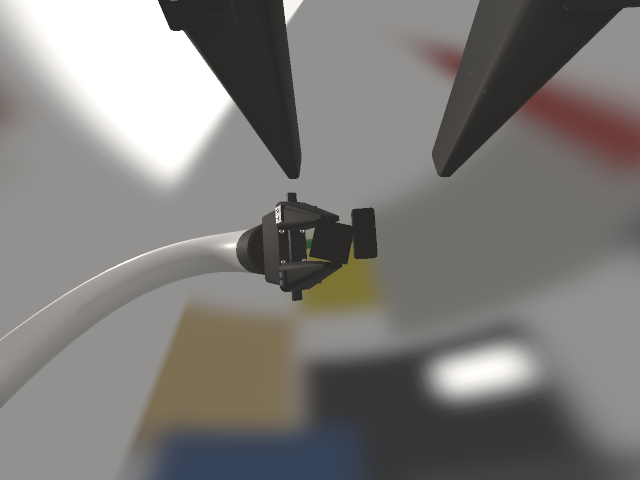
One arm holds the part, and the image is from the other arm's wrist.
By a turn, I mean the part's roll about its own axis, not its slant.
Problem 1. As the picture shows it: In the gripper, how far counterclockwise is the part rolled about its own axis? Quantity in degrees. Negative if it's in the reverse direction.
-15
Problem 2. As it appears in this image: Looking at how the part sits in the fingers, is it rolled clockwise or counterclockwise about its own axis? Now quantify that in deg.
15° clockwise
